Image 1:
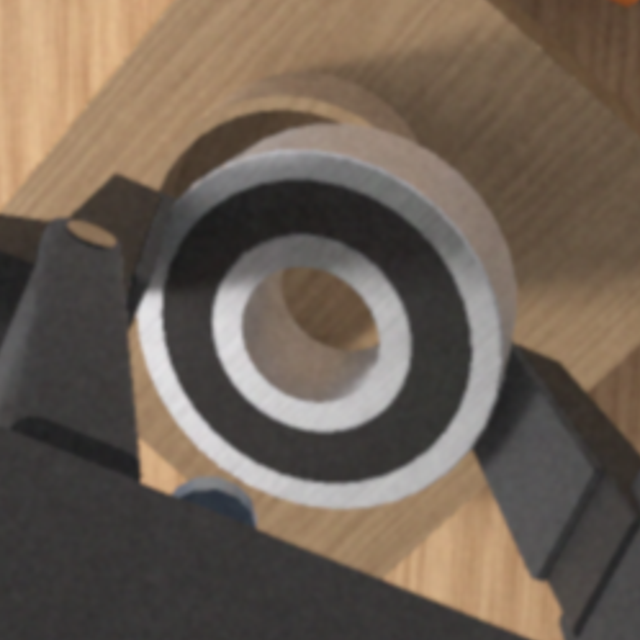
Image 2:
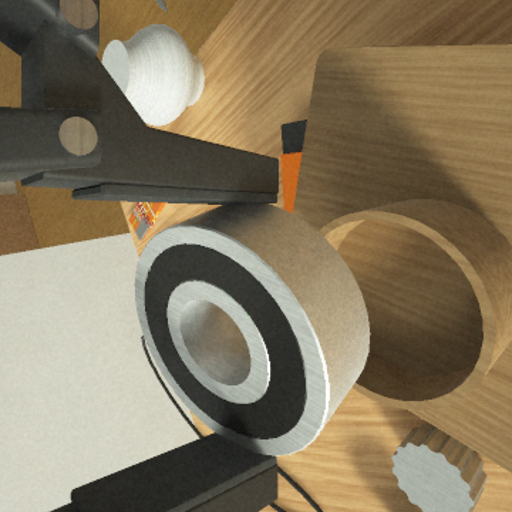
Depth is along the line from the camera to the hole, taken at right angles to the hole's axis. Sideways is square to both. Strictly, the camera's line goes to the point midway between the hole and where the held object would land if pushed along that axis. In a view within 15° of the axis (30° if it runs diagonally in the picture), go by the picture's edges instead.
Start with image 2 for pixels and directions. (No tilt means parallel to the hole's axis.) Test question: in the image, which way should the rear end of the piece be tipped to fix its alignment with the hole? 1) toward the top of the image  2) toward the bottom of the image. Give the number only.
1

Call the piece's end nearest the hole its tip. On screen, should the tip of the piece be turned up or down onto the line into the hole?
down

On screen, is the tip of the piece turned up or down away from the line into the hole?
up

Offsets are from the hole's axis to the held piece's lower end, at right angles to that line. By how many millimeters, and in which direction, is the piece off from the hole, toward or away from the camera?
2.7 mm away from the camera

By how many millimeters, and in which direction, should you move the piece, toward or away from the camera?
2.7 mm toward the camera

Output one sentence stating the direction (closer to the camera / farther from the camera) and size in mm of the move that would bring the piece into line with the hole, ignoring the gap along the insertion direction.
Move it 2.7 mm closer to the camera.

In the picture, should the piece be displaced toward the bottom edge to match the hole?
Yes

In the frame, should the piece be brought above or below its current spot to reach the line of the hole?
Below
